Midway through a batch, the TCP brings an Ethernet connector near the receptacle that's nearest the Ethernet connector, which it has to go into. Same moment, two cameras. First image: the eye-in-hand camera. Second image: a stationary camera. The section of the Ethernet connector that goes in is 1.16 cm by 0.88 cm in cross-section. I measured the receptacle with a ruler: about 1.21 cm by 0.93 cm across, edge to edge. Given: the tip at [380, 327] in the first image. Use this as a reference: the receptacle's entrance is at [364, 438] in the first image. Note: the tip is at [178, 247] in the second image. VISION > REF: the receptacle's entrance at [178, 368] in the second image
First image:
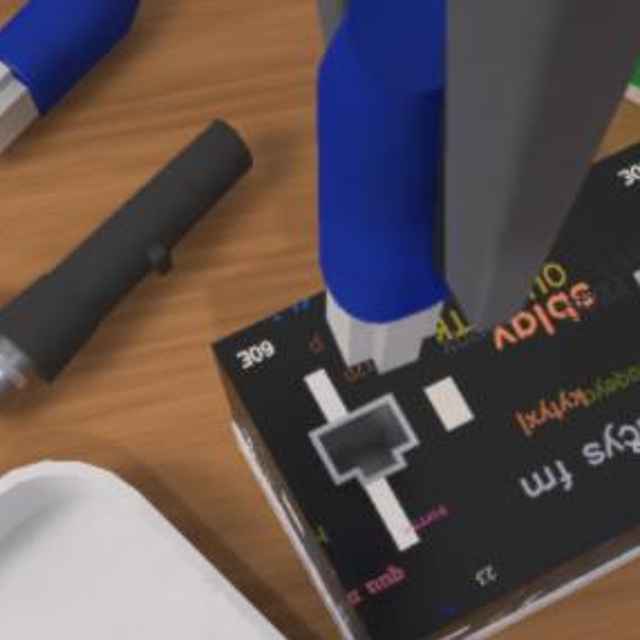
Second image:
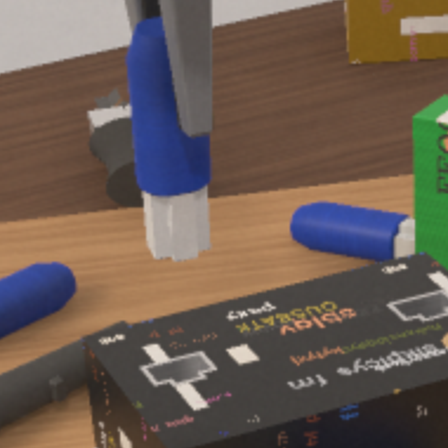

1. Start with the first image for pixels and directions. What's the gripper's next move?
Swing the Ethernet connector's back end 2° left and 4° away from the camera, pivoting on its tip. Roll it 5° counterclockwise, as seen from its back end. Shift the Ethernet connector 1.7 mm left and 3.7 mm toward the camera. Then push it straight in.

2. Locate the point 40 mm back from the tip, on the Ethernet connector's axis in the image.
[411, 99]

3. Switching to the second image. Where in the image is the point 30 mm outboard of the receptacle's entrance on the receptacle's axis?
[165, 237]

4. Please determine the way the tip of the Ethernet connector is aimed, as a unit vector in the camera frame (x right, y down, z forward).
[0.05, 0.78, 0.62]

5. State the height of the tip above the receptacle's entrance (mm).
25.9 mm

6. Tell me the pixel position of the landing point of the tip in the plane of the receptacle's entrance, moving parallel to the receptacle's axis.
[189, 360]

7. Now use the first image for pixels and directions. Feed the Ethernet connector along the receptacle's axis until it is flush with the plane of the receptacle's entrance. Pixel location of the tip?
[375, 416]
